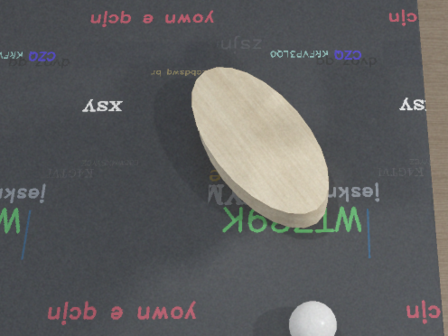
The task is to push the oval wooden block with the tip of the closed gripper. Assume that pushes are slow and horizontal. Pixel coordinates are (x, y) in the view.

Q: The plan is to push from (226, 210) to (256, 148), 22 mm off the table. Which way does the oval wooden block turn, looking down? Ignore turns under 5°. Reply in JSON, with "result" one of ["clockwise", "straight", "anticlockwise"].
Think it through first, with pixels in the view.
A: In the view, it goes mostly up.
The center of mass is at (259, 146).
The push's line passes through the center of mass.
Pushing up, through the center of mass, slides it with almost no turn.
Answer: {"result": "straight"}
